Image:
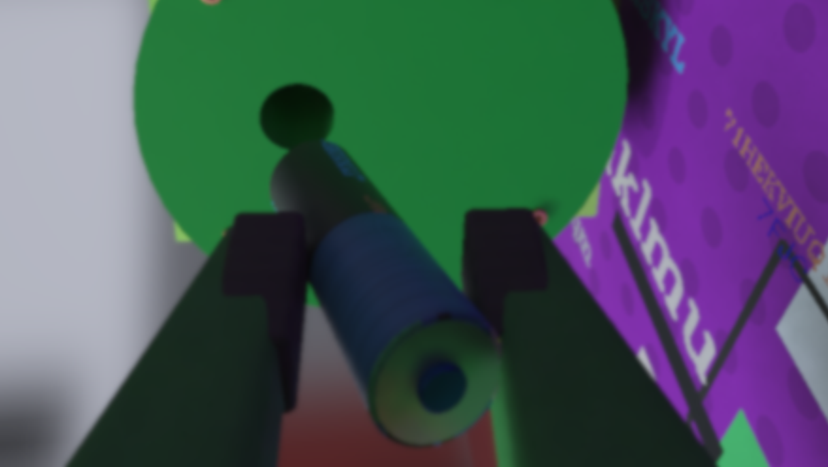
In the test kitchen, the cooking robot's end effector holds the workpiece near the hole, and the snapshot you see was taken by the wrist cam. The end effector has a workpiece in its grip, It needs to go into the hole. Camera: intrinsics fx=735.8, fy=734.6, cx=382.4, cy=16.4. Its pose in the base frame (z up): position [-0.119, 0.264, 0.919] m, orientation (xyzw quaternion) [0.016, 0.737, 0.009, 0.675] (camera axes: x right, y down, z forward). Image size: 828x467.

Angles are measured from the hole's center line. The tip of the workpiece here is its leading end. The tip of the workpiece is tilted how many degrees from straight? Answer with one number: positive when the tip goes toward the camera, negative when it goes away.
-9°
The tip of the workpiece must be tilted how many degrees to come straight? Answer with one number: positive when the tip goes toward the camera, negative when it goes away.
+9°
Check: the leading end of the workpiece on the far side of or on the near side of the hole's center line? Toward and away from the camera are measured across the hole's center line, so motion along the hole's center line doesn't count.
near side
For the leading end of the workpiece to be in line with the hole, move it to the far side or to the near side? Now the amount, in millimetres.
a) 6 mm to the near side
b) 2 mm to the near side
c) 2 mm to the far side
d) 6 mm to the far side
d
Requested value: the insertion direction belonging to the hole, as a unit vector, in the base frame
[0.94, -0.34, 0.00]
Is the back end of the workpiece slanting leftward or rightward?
It slants rightward.
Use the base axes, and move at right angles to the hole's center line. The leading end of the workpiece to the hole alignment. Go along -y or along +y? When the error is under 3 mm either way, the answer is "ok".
+y
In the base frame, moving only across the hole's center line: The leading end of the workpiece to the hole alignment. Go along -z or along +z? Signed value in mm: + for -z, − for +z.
-3
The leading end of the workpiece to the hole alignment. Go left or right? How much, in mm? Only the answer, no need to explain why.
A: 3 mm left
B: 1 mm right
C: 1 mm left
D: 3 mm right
A
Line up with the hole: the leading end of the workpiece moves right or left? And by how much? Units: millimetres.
left, 3 mm
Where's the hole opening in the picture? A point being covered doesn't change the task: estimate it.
x=297, y=117
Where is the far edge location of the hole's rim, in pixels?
x=297, y=150
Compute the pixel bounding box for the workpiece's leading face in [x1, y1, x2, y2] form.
[269, 139, 356, 224]
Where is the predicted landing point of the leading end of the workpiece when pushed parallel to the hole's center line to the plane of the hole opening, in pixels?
x=312, y=92
